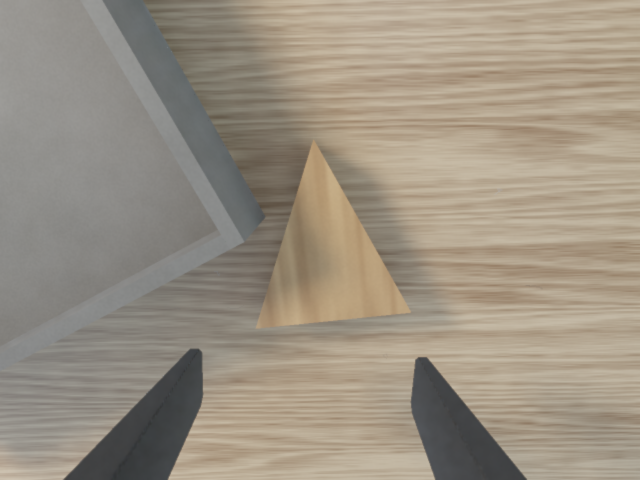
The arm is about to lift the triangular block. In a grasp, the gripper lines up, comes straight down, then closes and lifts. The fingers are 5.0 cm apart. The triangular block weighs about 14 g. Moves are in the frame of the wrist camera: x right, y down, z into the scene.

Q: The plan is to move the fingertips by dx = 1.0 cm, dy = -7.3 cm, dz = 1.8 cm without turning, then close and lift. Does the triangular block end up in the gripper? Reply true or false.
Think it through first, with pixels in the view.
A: Open fingertips: [259, 93] and [433, 102]
Their height above the table: 1.2 cm
Way in: clear.
Between the pads: nothing. They close 0.5 cm to the side of it.
Answer: false

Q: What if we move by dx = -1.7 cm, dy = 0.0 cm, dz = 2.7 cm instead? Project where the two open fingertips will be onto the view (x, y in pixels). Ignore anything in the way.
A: [174, 342] and [335, 348]
